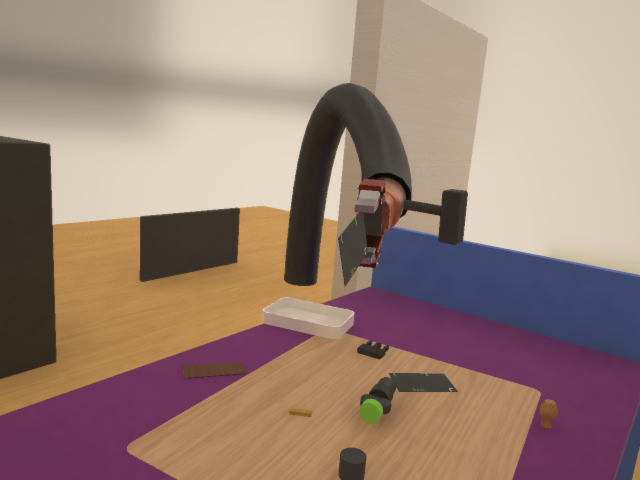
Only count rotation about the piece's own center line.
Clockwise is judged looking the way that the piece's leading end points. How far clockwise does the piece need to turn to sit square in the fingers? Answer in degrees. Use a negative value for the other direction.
-8
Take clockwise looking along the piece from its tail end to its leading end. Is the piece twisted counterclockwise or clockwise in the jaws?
clockwise
